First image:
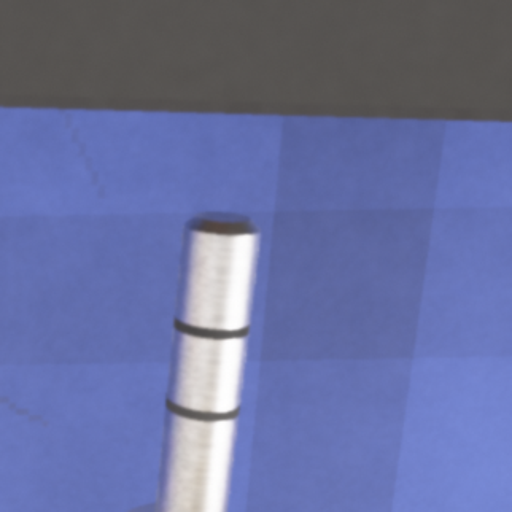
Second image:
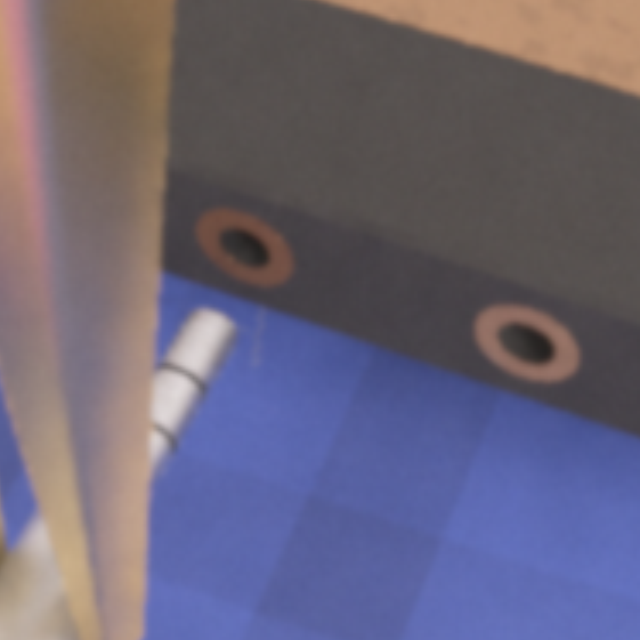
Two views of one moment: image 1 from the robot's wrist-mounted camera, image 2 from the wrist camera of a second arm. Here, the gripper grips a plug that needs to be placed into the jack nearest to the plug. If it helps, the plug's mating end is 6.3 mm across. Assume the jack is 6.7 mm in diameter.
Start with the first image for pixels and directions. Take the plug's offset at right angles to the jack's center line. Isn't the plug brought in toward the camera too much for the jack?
No
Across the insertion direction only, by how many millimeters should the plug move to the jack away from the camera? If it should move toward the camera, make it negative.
-2 mm
